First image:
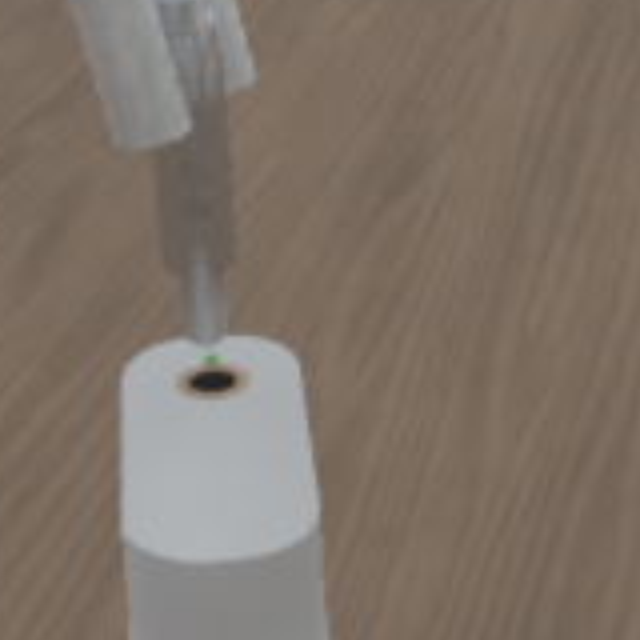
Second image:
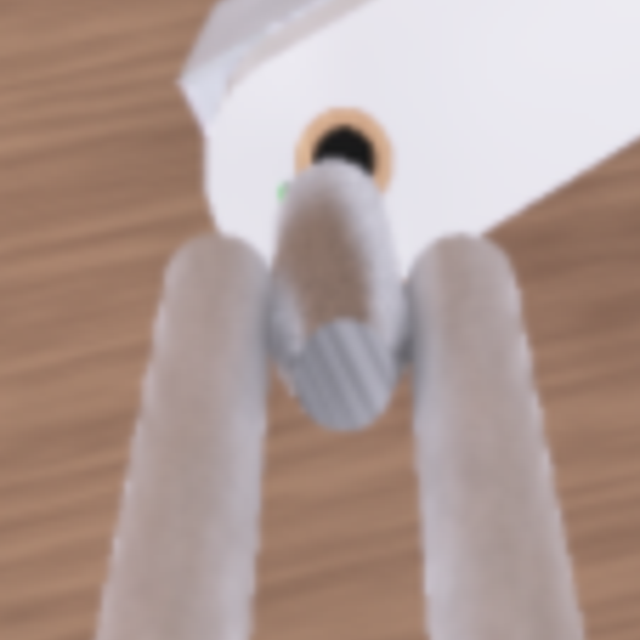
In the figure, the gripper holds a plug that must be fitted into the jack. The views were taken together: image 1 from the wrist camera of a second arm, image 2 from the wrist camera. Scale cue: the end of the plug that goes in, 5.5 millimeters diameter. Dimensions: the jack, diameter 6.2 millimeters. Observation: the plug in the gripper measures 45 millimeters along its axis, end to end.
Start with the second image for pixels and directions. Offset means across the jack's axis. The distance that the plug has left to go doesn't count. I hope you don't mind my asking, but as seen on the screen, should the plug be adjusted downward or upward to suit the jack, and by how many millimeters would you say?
Upward, 1 mm

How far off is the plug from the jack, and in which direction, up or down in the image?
1 mm down

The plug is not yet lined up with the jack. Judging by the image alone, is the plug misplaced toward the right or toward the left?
Toward the left

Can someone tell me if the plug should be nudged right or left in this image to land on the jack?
It should be nudged right.

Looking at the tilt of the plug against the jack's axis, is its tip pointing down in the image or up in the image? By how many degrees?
0°

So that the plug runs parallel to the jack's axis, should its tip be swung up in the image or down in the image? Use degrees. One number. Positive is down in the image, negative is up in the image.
0
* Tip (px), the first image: (206,339)
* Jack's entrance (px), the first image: (213,381)
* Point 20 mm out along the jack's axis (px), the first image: (202,237)
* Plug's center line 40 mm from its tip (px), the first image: (181,37)
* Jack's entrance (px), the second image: (344,161)
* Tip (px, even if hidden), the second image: (329,190)
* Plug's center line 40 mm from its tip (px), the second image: (342,344)
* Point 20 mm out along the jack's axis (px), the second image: (347,218)
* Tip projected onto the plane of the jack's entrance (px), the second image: (328,176)
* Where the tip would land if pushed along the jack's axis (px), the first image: (208,375)

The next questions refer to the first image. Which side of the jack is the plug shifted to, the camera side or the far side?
The far side, 2 mm.

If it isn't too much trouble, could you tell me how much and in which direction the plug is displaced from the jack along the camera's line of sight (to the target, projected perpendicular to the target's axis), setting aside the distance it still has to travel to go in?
2 mm away from the camera
